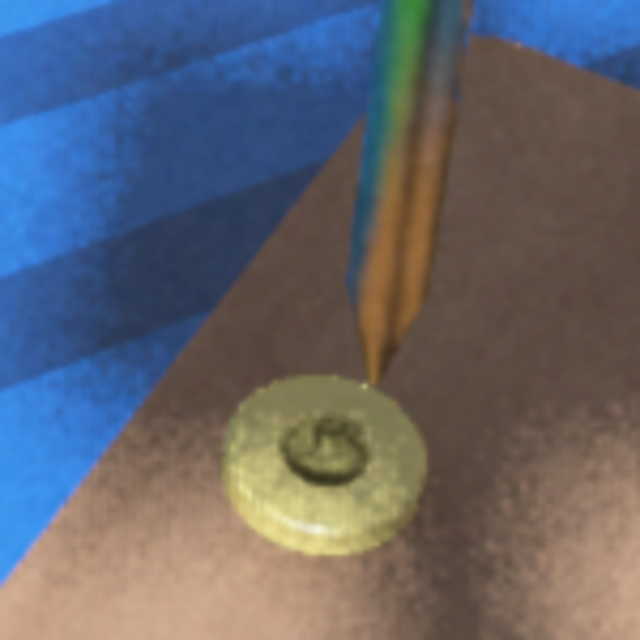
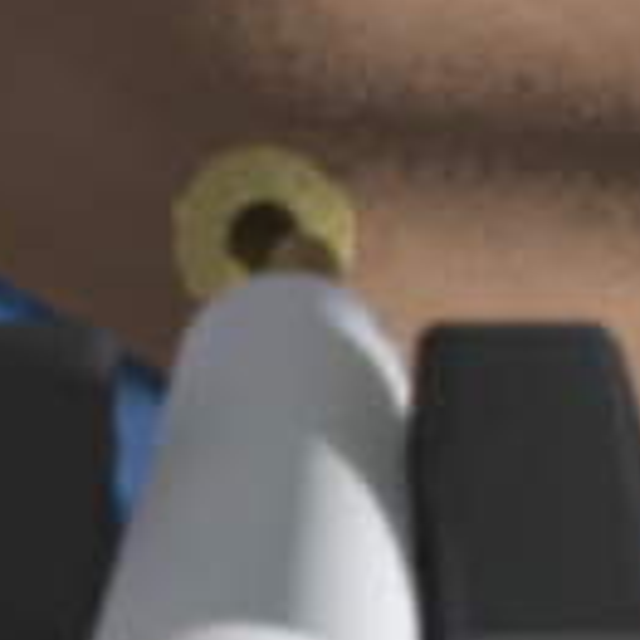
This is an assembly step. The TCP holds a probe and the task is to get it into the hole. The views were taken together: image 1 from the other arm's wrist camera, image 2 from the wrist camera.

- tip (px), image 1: (374, 381)
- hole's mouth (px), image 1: (326, 448)
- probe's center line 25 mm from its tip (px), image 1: (415, 85)
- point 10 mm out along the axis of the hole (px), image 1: (342, 361)
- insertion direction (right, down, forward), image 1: [-0.09, 0.72, 0.69]
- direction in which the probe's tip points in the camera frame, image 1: [-0.07, 0.82, 0.57]
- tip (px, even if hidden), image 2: (307, 243)
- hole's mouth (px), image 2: (264, 239)
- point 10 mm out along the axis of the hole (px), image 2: (278, 266)
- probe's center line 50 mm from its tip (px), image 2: (283, 434)
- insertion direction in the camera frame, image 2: [-0.07, -0.27, 0.96]
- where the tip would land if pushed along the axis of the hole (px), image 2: (291, 215)
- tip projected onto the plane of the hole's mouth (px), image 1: (356, 473)
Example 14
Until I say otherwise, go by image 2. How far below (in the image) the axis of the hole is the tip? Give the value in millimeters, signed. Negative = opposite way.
-2.0
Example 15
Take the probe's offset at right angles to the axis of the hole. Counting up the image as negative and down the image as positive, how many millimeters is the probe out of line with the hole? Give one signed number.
-2.0 mm
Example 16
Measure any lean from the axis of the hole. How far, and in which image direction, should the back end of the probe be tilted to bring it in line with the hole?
9° to the right
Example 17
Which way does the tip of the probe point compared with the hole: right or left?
Right
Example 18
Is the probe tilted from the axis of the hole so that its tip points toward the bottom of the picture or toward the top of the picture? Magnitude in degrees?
0 deg
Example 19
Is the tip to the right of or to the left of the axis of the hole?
right
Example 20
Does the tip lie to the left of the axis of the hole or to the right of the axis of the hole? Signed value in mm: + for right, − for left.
2.3
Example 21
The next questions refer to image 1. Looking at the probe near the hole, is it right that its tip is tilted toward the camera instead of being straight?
Yes
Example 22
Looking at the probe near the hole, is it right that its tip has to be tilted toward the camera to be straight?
No
